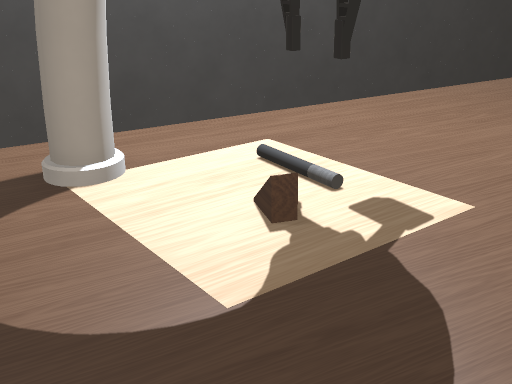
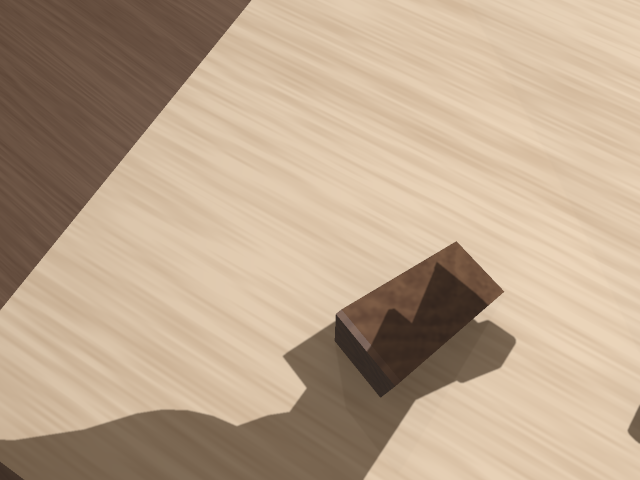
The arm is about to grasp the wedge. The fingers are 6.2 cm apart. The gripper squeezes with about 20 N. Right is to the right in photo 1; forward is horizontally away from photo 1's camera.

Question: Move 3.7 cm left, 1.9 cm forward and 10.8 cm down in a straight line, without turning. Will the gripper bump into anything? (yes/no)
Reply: no
